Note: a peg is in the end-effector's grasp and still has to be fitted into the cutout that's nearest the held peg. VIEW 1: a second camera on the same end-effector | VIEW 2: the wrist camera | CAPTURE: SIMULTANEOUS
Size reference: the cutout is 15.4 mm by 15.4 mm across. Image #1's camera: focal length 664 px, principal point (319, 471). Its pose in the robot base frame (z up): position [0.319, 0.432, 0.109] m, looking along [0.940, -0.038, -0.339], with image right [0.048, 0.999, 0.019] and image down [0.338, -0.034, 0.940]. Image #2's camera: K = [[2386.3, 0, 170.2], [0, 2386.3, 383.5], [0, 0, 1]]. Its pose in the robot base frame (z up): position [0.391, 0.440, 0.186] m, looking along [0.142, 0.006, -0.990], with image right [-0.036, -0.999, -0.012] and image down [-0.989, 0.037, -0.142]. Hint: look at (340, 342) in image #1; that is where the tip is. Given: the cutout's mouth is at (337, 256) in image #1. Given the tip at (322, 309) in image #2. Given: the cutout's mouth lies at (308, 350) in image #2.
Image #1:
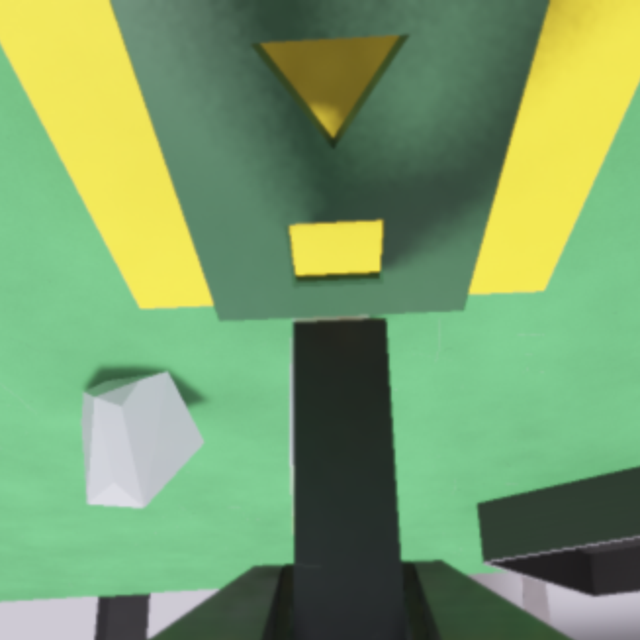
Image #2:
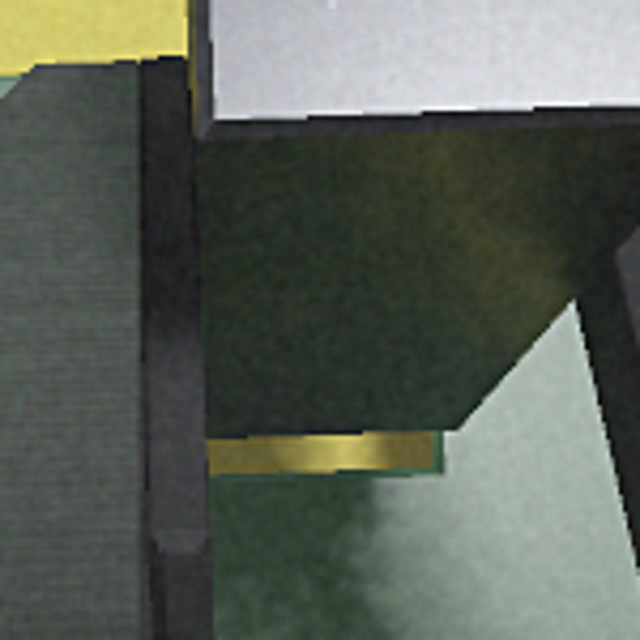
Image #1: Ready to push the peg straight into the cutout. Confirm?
Yes. It's lined up and straight, so guide it straight in.
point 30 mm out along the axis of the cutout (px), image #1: (342, 414)
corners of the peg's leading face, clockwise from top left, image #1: (295, 321), (383, 317), (380, 361), (301, 364)
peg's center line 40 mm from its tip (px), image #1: (348, 585)
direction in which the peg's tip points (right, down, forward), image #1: [-0.02, -0.94, 0.34]
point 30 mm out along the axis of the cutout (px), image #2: (335, 259)
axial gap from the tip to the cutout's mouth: 17.3 mm
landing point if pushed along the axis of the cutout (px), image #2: (308, 355)
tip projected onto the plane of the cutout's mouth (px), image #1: (337, 255)
